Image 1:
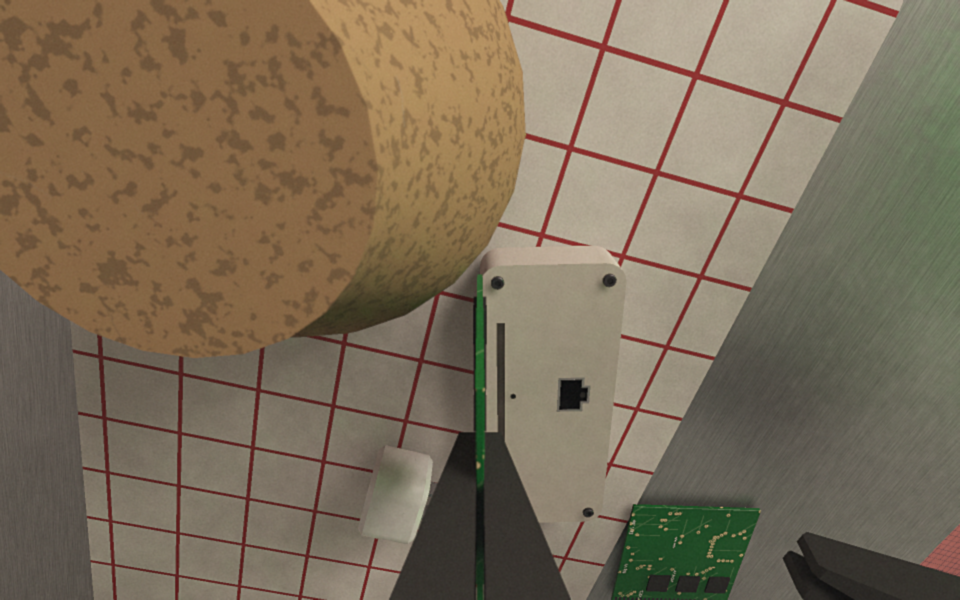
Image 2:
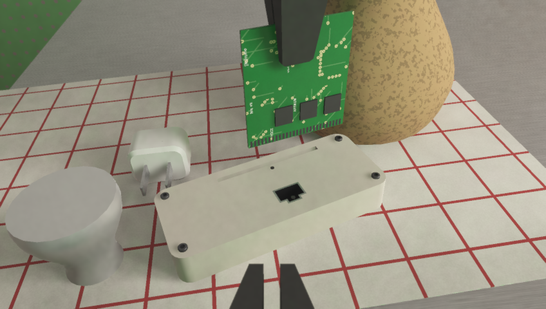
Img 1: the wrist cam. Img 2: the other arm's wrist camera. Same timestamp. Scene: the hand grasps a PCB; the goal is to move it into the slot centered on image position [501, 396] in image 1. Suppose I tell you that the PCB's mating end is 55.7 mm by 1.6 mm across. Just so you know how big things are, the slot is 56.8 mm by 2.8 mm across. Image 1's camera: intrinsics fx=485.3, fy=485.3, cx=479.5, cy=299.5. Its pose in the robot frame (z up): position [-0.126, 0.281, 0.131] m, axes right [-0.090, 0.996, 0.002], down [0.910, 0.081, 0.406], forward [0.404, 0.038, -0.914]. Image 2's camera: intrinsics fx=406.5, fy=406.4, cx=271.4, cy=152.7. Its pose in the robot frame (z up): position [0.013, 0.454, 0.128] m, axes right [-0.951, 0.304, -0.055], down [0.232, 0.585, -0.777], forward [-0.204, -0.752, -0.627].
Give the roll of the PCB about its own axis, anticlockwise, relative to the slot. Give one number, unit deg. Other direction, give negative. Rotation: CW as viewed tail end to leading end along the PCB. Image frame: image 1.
-1
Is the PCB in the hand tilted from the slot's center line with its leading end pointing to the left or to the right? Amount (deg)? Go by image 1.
0°
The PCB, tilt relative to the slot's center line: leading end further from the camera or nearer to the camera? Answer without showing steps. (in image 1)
further
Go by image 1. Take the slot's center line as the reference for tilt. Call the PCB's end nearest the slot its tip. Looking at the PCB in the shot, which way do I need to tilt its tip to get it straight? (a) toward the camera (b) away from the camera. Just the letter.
a
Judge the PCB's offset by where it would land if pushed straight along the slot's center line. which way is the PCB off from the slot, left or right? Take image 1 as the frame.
left
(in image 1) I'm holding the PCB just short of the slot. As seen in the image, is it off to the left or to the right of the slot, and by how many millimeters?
To the left, 6.4 mm
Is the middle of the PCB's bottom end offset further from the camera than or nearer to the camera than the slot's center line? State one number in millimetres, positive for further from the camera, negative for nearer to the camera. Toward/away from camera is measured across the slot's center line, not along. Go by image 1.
-19.9
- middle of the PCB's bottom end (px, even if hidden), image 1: (480, 357)
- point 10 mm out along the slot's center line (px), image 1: (502, 414)
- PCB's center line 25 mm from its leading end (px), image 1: (480, 402)
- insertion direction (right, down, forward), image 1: [0.00, -0.41, 0.91]
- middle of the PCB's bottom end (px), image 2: (296, 135)
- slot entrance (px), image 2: (269, 163)
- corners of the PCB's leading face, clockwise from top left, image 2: (249, 146), (339, 122), (341, 124), (250, 148)
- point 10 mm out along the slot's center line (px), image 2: (267, 148)
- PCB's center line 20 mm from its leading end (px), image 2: (297, 102)
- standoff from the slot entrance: 7.0 mm
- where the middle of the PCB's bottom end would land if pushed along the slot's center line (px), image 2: (296, 145)
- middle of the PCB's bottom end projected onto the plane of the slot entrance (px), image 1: (479, 346)
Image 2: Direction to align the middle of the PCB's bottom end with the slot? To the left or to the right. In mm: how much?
left, 15.4 mm
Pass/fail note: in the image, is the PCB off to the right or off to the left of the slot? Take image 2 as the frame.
Off to the right
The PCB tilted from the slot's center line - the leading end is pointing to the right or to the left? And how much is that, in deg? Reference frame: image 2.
left, 2°
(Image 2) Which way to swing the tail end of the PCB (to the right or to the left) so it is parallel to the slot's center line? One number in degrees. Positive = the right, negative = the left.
-2
